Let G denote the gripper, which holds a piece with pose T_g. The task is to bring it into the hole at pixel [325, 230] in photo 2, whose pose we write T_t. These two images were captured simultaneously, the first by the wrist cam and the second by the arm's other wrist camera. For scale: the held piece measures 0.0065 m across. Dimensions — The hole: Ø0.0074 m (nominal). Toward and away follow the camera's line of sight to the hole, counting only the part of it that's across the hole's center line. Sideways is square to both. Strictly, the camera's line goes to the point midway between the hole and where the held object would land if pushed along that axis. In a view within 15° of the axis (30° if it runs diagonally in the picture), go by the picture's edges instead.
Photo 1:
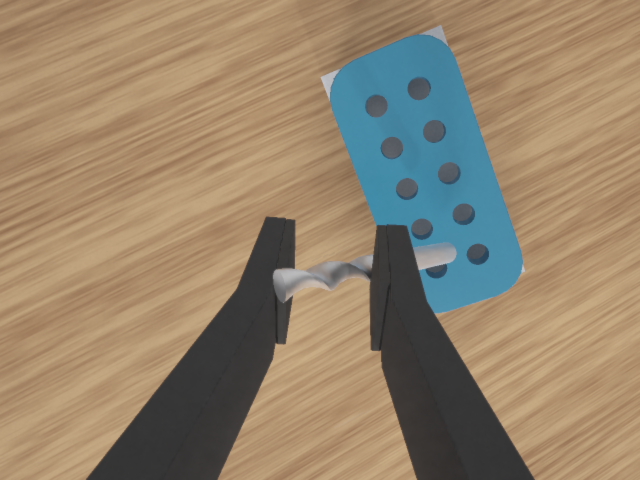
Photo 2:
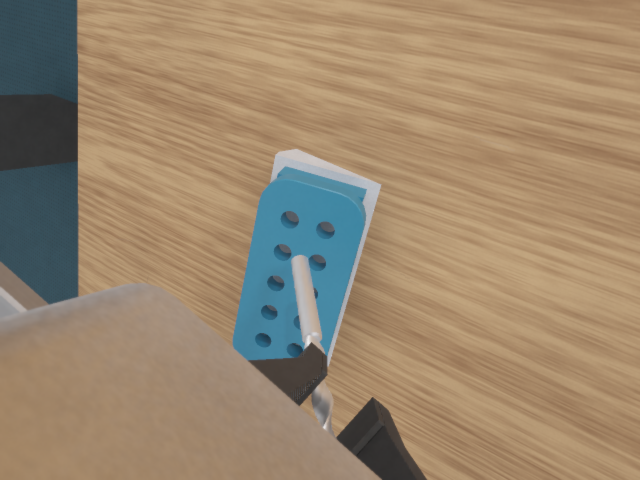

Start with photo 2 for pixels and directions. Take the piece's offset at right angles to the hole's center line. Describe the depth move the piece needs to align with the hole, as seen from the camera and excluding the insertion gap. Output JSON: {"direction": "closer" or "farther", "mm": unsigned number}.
{"direction": "closer", "mm": 9.0}

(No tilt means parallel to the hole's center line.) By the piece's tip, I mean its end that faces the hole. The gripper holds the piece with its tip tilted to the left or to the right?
The tip is tilted to the left.

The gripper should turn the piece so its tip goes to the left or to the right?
So the tip goes to the right.

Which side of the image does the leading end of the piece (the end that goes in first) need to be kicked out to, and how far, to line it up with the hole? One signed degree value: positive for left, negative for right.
-27°

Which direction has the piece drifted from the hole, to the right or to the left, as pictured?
It has drifted to the left.

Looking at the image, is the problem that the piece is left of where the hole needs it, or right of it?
It's left of it.

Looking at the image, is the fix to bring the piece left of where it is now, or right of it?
The fix is to bring it right.

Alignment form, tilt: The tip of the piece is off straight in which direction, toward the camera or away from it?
The tip is off straight by 12° toward the camera.
